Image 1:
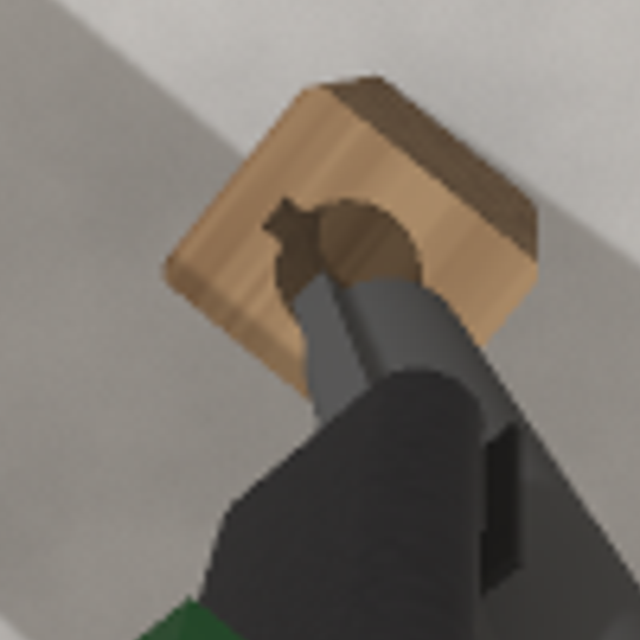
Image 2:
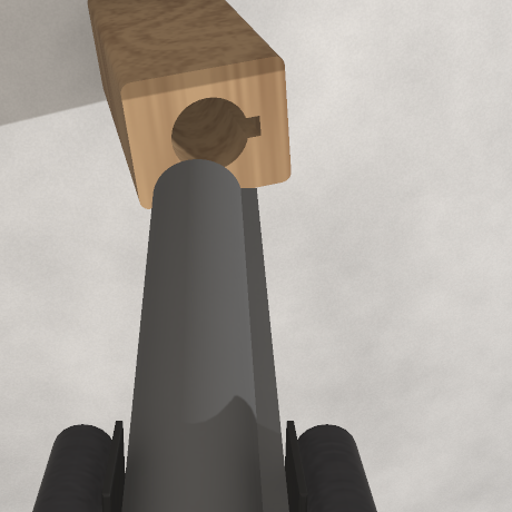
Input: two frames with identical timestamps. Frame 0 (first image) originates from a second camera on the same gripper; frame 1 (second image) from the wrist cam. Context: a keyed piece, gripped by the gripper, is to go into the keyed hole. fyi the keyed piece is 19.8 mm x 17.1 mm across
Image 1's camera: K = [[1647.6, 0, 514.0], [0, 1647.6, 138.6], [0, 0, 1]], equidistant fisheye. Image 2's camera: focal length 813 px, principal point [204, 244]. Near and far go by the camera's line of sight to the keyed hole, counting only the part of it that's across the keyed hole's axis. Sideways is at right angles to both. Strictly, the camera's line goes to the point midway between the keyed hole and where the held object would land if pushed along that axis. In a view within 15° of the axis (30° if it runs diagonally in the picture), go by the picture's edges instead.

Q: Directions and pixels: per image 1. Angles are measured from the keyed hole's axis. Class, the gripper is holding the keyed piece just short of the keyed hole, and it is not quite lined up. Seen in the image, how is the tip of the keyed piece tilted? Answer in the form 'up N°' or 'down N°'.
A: up 5°

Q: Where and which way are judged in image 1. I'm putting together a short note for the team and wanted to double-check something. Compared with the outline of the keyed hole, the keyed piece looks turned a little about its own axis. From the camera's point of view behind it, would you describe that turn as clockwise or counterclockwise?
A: Clockwise

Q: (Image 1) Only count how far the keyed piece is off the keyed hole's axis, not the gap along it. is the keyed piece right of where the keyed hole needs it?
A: yes

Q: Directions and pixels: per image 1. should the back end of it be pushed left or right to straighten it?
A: left

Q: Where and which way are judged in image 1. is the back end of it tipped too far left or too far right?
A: right

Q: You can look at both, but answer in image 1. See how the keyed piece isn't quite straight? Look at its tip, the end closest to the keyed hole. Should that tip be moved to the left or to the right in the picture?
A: Right

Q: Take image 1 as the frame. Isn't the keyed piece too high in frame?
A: No

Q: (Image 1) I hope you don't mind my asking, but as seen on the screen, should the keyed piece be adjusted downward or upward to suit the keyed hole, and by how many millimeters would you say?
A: Upward, 5 mm
